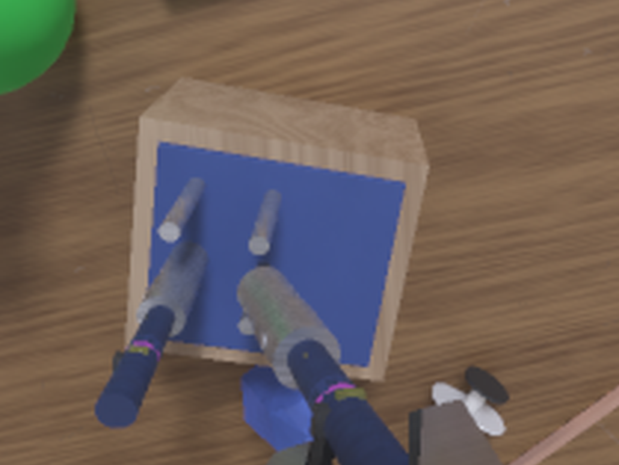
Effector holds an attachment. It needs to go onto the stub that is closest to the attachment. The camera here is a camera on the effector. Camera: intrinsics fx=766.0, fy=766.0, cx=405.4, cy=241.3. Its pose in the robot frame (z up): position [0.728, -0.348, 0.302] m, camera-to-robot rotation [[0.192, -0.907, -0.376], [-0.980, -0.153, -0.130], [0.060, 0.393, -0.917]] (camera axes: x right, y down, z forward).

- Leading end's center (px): (263, 290)
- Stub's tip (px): (258, 245)
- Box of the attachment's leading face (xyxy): [237, 266, 288, 315]
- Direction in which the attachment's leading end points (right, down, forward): [-0.38, -0.27, 0.89]
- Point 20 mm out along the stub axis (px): (249, 277)
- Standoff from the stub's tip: 29.7 mm
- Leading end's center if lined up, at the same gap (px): (244, 294)
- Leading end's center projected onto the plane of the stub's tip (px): (274, 242)
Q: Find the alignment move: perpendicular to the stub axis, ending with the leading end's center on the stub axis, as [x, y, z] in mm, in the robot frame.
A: [-1.7, 4.2, 0.0]
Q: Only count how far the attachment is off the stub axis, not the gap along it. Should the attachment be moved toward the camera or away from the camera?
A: away from the camera
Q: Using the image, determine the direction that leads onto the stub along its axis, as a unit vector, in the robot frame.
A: [0.00, 0.00, -1.00]
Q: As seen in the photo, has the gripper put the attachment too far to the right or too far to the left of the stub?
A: It has put it too far to the right.
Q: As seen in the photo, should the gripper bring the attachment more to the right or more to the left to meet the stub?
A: It should bring it more to the left.
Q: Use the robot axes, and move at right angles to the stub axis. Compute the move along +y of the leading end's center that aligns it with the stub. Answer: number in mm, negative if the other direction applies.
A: 4.2
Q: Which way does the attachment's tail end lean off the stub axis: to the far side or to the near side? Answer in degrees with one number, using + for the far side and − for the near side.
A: -12
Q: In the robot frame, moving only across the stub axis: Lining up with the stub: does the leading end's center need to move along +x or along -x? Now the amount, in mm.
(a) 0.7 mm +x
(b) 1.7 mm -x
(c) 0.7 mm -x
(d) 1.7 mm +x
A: b
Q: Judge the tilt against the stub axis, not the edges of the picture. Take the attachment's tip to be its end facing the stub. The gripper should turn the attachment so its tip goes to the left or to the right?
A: So the tip goes to the right.
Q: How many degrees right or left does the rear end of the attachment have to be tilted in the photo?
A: 16° left.
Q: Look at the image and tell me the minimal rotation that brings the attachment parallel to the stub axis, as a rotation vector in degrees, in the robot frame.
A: [-17, -10, 0]
